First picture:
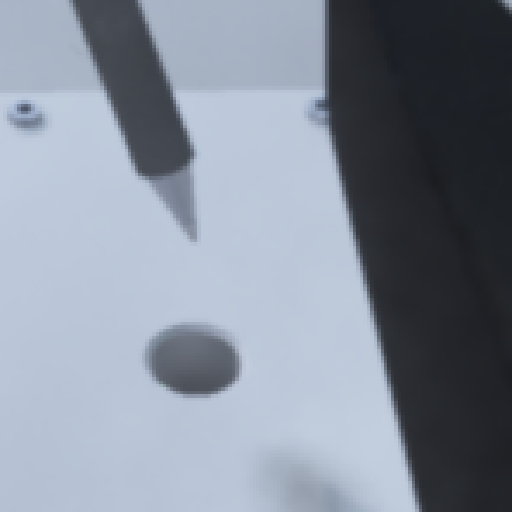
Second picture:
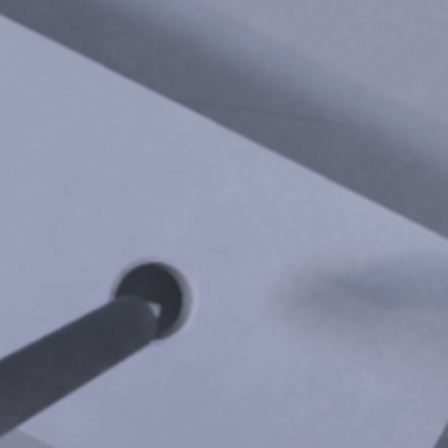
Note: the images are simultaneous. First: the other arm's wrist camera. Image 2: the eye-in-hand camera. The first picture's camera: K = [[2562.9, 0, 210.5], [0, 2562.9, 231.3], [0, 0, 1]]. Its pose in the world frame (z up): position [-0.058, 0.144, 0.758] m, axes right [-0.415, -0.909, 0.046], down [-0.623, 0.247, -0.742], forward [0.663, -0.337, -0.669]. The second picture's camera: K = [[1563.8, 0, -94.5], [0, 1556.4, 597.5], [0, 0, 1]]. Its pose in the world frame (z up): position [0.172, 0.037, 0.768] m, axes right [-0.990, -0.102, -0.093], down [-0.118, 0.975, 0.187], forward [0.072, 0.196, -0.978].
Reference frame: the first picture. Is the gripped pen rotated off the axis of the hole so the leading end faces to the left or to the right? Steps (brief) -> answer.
Leading end at (195, 240)
30 mm back along its center line: (117, 33)
If it were straight, that would be at (205, 54)
The difference has a component of 90.8 px to the left
At about 8.32 px/mm, that's 90.8 / 8.32 = 10.9 mm
Its rear end leans asin(10.9 / 30) = 21° that way, so its leading end points to the right
Answer: right
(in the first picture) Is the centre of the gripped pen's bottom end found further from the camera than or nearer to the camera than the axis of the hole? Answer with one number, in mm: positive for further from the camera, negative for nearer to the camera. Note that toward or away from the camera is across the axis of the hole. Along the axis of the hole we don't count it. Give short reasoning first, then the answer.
Leading end at (195, 240), hole at (196, 359)
Gap along the axis ≈ 21.0 mm
Pushed straight in, it lands at (188, 358)
Its miss has a component of 0.8 px further from the camera
Scale that way ≈ 5.34 px/mm
Offset = 0.8 / 5.34 = 0.1 mm
Answer: +0.1
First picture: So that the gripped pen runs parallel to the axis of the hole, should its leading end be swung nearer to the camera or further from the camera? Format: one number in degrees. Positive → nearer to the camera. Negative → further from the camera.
-14
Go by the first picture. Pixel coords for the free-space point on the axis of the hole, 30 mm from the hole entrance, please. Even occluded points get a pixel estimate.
(206, 188)
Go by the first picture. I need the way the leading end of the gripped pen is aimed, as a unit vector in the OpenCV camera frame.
[0.31, 0.84, 0.44]
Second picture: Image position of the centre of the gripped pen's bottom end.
(158, 307)
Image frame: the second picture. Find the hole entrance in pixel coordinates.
(153, 301)
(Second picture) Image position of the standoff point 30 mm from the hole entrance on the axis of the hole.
(167, 301)
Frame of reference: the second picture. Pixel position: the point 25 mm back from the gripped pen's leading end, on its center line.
(92, 344)
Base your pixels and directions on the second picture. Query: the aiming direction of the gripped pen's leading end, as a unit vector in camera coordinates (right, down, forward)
[0.47, -0.35, 0.81]
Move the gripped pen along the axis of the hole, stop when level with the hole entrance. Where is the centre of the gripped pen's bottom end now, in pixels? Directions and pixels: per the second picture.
(149, 306)
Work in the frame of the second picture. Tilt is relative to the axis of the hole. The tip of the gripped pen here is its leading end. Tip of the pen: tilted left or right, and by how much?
Right by 23°
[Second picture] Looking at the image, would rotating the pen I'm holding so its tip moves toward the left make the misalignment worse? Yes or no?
No
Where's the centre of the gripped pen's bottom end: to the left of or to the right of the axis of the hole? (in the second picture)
left
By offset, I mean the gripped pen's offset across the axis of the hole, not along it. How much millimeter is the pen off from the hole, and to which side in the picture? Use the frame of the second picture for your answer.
0.7 mm to the left
